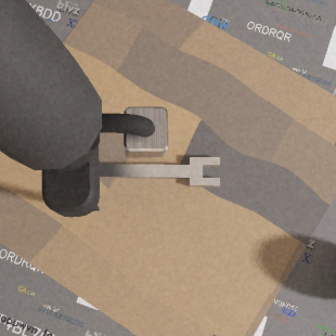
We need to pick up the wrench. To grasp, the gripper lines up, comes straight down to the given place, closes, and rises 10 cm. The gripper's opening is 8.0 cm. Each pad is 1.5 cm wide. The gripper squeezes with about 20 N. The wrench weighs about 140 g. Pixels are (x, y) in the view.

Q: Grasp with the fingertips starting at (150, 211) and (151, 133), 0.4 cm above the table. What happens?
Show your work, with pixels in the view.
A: Way in: clear.
The fingers overlap it by 0.4 cm from their tips.
Width at the pads: 1.2 cm
Once gripped, the pads press on it head-on.
Weight: about 140 g
Center of mass: (148, 171), 0.2 cm horizontally from the middle of where it's gripped
The pads can hold that.
Answer: It's held firmly, and lifts cleanly.
